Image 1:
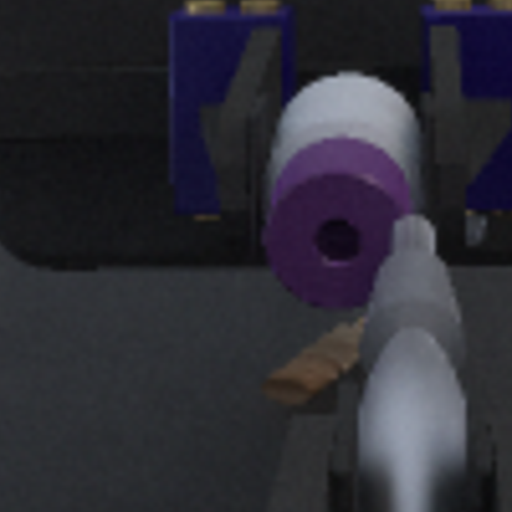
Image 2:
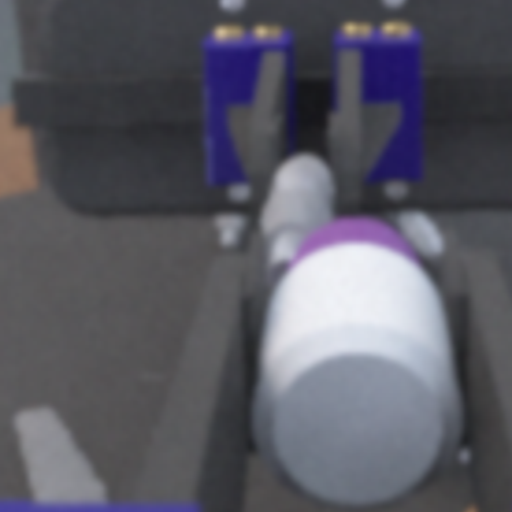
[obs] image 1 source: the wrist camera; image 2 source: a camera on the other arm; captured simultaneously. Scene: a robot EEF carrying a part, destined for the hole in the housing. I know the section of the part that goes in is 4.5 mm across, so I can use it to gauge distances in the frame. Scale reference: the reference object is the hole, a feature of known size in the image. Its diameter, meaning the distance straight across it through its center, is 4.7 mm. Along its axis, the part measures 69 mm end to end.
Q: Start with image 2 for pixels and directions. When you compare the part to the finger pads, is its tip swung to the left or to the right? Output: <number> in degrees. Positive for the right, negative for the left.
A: 0

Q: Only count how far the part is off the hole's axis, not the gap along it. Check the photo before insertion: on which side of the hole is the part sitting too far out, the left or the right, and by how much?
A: The left, 8 mm

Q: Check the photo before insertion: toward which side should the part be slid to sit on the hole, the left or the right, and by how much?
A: The right, 8 mm

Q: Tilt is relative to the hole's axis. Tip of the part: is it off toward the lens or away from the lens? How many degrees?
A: Toward the lens, 3°

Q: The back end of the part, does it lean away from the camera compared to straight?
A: Yes

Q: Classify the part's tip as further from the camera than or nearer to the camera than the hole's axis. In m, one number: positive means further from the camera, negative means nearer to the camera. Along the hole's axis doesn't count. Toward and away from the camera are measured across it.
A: 0.000
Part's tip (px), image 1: (412, 235)
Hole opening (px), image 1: (337, 241)
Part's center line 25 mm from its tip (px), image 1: (412, 327)
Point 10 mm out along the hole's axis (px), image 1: (334, 271)
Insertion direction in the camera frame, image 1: [0.03, -0.23, 0.97]
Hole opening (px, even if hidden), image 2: (354, 281)
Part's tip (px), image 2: (286, 276)
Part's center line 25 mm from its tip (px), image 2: (295, 228)
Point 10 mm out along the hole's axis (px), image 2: (354, 256)
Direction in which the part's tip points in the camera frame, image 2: [0.00, 0.11, -0.99]
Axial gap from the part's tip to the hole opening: 0.000 m
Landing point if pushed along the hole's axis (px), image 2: (286, 276)
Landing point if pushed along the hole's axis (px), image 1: (412, 234)
